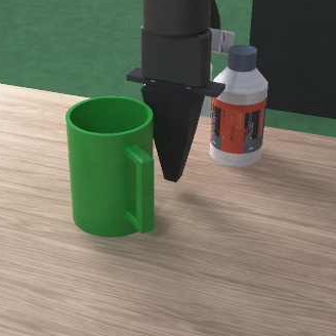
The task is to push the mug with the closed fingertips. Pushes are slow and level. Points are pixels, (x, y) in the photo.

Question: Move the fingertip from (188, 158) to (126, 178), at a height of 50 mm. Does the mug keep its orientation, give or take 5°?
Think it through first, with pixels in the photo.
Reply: In the photo, it goes mostly left.
The center of mass is at (114, 175). Projected to the push's height, it's at (114, 170).
The push's line passes below the center of mass.
Pushing left, below the center of mass, turns it clockwise.
Answer: No
